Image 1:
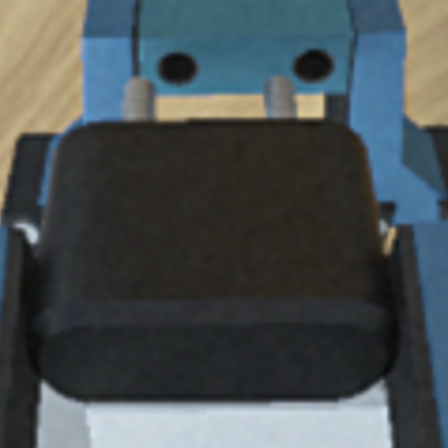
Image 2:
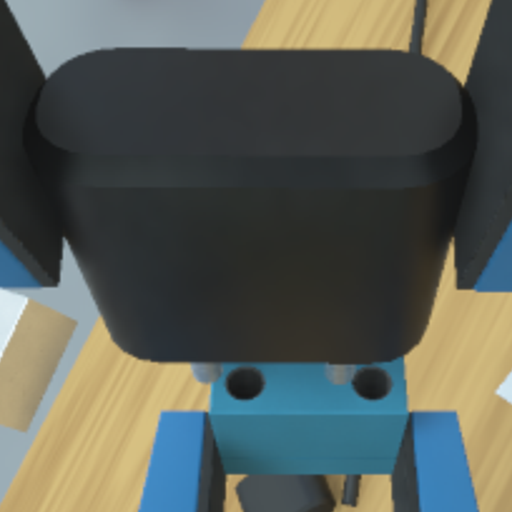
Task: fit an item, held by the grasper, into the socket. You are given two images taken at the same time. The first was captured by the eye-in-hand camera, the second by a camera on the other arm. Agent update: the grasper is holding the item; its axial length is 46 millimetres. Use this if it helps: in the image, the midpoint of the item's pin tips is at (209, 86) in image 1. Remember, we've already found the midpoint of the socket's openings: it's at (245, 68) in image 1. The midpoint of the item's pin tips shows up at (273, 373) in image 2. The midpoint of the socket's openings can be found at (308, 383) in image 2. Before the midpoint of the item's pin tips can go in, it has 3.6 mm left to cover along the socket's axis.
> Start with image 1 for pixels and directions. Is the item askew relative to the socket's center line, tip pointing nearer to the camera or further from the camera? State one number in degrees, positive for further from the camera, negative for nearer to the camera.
0

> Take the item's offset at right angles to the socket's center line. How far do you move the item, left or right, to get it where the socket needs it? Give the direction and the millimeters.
5 mm right
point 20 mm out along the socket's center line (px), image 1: (250, 166)
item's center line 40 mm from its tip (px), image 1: (212, 318)
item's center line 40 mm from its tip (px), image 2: (254, 155)
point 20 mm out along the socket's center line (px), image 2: (308, 303)
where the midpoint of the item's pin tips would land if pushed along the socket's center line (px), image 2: (274, 385)
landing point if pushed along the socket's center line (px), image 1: (209, 70)
